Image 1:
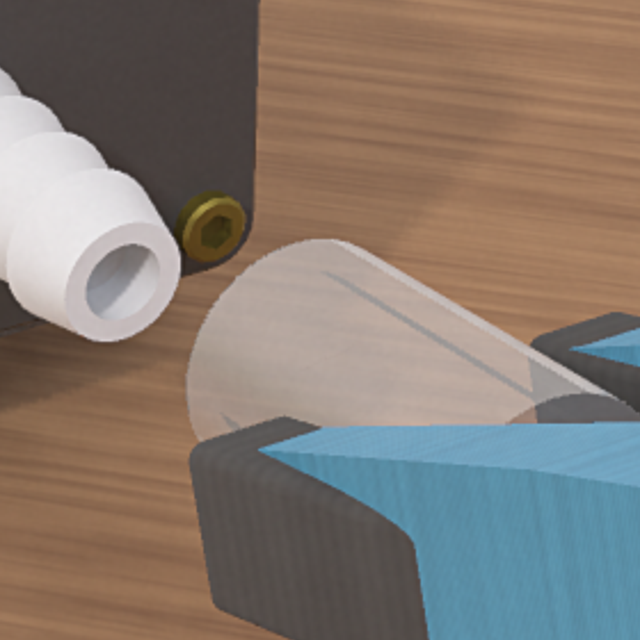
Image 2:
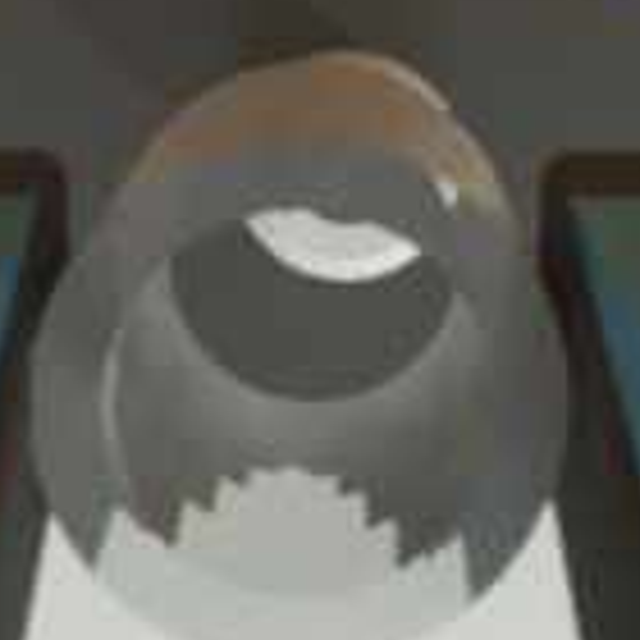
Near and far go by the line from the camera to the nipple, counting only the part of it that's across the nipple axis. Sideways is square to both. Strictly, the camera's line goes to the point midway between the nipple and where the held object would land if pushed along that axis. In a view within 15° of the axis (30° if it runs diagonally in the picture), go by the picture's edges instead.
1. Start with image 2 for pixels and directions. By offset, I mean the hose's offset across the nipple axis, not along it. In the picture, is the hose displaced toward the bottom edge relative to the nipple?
Yes
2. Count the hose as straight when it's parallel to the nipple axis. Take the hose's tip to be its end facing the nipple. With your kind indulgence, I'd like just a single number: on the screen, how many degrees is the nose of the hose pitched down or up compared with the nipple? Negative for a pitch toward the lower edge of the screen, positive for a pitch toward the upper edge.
+6.2°
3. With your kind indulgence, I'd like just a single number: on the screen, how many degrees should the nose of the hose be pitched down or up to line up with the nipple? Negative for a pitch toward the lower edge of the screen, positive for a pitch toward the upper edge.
-6.2°
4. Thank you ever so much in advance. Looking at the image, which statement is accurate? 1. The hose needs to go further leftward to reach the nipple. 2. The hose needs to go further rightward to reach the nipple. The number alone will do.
2
